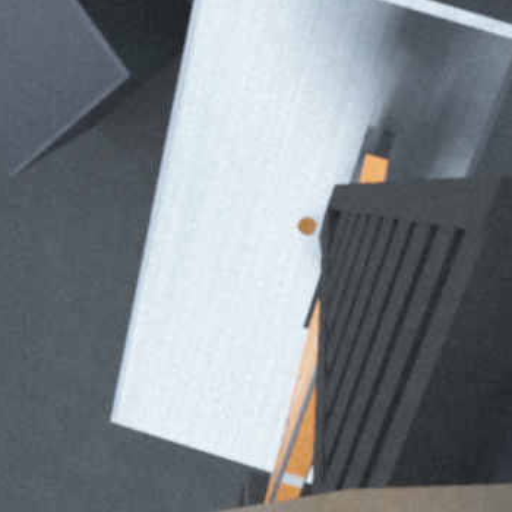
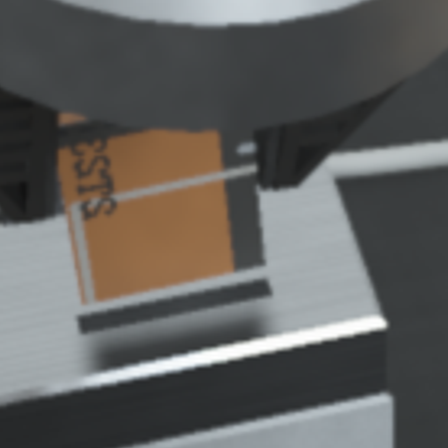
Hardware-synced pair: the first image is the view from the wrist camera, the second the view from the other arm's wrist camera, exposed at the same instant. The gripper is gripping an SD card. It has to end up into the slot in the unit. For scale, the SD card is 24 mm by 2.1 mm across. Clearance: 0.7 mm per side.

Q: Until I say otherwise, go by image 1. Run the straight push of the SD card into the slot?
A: Yes. It's lined up and straight, so slide it straight in.

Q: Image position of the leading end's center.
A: [342, 258]

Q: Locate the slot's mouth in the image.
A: [348, 237]

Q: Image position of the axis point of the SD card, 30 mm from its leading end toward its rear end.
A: [299, 456]

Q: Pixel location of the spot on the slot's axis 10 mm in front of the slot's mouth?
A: [335, 288]

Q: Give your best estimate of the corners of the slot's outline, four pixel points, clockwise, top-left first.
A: [367, 124], [402, 135], [332, 336], [302, 327]

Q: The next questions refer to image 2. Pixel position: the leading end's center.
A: [173, 281]

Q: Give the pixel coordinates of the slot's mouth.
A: [174, 305]

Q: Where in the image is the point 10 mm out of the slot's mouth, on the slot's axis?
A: [169, 251]

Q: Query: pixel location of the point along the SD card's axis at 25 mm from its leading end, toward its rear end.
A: [154, 142]

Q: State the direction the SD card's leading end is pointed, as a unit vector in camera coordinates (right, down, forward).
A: [0.07, 0.78, 0.62]

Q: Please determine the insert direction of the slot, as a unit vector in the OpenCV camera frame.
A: [0.05, 0.80, 0.59]

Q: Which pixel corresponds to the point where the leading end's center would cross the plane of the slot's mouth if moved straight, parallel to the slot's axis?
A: [175, 305]

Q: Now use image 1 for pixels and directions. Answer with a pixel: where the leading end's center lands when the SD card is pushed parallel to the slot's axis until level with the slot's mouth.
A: [348, 236]
